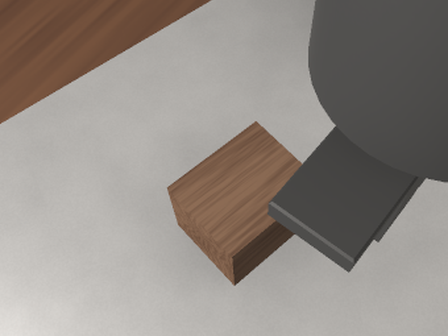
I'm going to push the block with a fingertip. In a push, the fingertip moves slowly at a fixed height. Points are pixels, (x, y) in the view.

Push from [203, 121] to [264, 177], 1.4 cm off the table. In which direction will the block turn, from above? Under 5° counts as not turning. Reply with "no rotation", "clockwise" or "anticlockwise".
clockwise
